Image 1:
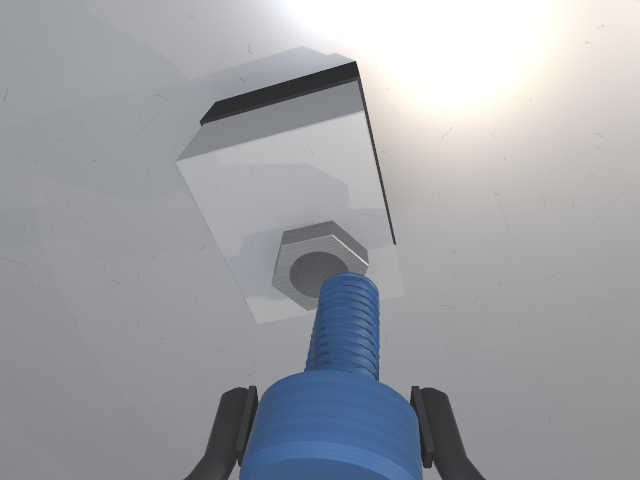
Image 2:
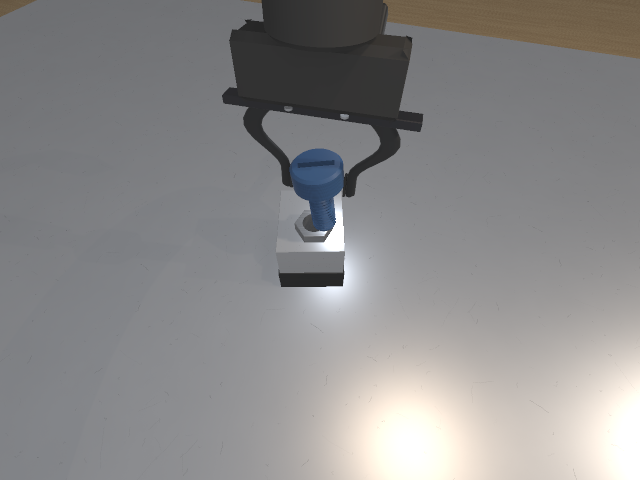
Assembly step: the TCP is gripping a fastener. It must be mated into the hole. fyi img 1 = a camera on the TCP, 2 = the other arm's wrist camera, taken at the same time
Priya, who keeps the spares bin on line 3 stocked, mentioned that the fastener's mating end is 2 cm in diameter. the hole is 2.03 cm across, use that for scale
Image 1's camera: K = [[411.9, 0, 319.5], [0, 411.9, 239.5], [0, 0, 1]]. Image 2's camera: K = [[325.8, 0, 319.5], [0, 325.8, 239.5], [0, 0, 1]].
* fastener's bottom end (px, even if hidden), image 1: [349, 294]
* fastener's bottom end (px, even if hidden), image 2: [324, 222]
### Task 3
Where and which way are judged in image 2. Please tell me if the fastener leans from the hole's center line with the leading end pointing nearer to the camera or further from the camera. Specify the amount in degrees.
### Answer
nearer, 1.9 degrees
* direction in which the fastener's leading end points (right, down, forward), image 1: [0.13, -0.55, 0.82]
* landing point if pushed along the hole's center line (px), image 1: [349, 282]
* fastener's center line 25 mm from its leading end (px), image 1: [343, 353]
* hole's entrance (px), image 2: [314, 222]
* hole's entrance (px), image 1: [319, 275]
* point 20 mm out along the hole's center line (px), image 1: [317, 318]
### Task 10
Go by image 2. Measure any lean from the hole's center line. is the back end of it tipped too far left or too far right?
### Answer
left
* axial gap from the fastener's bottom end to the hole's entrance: 6.3 mm
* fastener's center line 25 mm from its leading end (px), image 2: [321, 202]
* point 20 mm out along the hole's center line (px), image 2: [313, 207]
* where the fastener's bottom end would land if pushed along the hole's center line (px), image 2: [324, 227]
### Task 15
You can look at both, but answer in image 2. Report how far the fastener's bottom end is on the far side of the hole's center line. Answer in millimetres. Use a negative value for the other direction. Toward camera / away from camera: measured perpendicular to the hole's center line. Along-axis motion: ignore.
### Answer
-5.2
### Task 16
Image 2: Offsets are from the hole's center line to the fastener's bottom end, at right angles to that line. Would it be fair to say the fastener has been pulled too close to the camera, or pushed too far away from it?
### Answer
pulled
